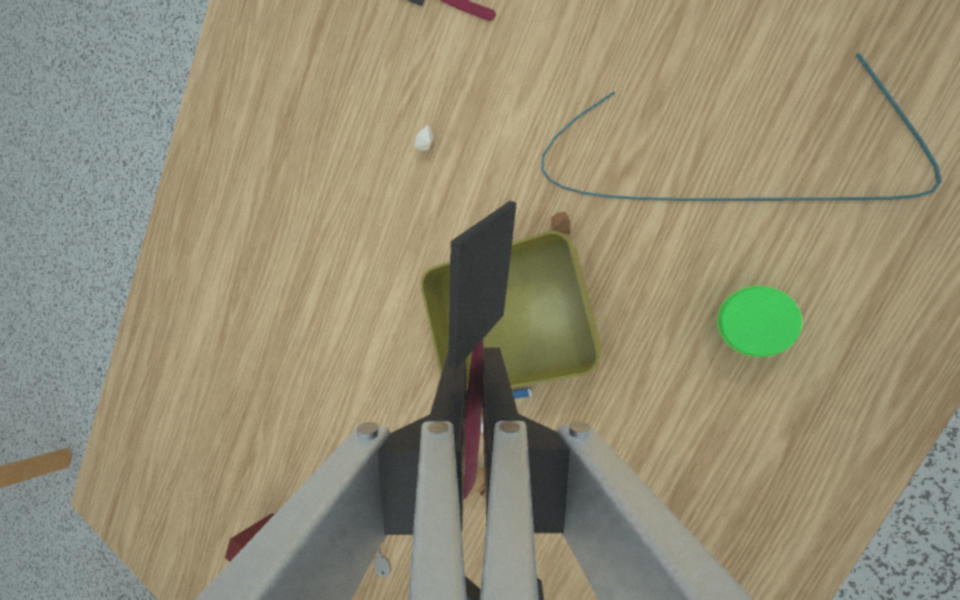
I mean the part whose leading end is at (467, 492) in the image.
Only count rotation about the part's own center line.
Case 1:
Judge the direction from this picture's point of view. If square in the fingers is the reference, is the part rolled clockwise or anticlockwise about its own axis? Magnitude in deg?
clockwise, 29.8°
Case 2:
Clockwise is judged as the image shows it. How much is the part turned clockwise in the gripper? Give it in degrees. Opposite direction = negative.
29.8
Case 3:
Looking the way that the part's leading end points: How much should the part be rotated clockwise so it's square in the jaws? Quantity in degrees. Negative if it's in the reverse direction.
-29.8
